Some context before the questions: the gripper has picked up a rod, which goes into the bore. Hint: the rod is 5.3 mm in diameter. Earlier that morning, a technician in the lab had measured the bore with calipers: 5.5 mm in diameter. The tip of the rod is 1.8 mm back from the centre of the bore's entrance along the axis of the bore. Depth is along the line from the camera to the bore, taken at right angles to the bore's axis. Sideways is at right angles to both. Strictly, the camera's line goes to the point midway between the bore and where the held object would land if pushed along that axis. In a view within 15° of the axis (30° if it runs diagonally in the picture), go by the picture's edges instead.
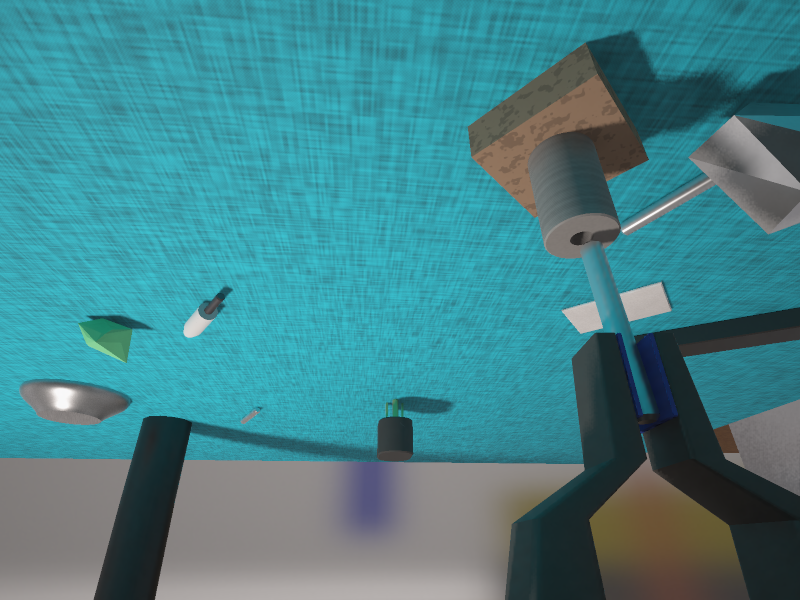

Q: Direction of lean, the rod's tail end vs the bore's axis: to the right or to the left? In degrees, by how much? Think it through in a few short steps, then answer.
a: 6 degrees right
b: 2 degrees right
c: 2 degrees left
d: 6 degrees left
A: Leading end at (590, 244)
30 mm back along its center line: (626, 359)
If it were straight, that would be at (622, 360)
The difference has a component of 4.9 px to the right
At about 5.3 px/mm, that's 4.9 / 5.3 = 0.9 mm
Its tail end leans asin(0.9 / 30) = 2° that way, so its leading end points to the left
Answer: b
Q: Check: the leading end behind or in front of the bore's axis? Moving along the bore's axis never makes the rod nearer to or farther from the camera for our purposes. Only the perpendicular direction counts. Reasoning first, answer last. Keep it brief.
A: Leading end at (590, 244), bore at (581, 238)
Gap along the axis ≈ 1.8 mm
Pushed straight in, it lands at (588, 238)
Its miss has a component of 2.1 px away from the viewer
Scale that way ≈ 2.31 px/mm
Offset = 2.1 / 2.31 = 0.9 mm
Answer: behind
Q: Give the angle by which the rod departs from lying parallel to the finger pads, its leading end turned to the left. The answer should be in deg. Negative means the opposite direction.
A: 2
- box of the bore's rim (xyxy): [570, 231, 593, 245]
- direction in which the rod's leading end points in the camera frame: [-0.03, -0.86, 0.51]
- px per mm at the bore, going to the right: 4.5
